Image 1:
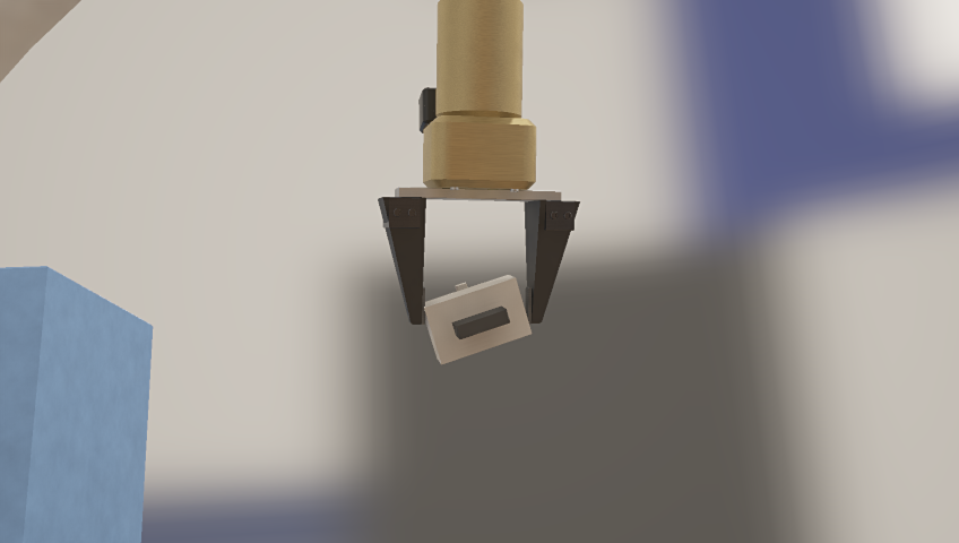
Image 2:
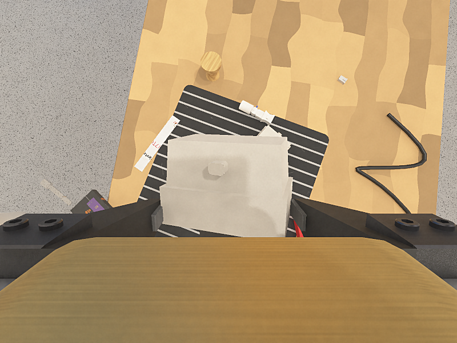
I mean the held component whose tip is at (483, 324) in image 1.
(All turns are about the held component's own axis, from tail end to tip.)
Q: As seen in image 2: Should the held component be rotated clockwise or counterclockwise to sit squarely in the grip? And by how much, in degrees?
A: Counterclockwise, 18 degrees
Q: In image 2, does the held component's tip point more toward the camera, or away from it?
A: Away
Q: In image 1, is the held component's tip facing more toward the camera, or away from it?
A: Toward
